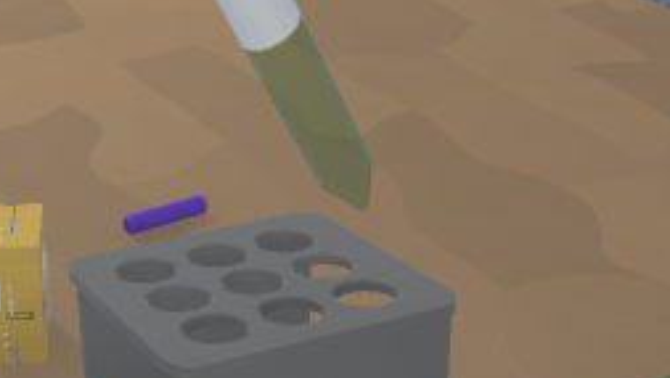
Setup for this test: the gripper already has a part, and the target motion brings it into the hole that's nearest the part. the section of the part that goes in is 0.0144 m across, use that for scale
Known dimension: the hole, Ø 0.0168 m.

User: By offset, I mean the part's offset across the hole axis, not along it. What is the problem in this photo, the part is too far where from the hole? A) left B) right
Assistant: A

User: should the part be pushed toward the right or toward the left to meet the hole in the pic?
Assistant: toward the right

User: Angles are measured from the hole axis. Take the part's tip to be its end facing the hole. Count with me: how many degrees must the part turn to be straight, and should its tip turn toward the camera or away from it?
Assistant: 24 degrees, toward the camera.

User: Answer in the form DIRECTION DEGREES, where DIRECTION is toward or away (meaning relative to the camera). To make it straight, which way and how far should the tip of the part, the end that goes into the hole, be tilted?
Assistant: toward 24

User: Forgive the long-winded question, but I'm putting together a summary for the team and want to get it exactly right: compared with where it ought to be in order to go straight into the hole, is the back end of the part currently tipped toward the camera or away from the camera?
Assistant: Toward

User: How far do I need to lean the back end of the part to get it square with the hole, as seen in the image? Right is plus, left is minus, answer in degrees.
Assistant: 22°

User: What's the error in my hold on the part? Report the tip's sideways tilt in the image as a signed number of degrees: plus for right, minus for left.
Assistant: 22°

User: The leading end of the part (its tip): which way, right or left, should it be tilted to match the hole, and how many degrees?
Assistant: Left, 22°
